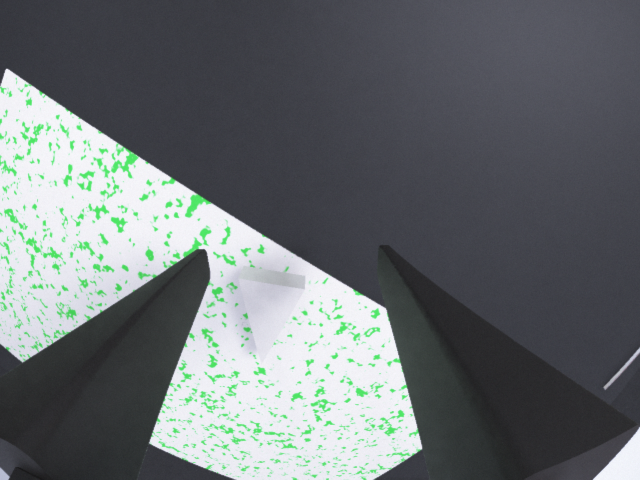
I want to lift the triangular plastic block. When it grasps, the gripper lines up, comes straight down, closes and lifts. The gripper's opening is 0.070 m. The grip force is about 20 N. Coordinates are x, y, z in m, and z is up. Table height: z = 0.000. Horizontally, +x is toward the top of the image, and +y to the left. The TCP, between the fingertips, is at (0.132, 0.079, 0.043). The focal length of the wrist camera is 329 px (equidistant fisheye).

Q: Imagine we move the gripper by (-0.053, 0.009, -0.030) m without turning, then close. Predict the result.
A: It slips out of the fingers as they lift.
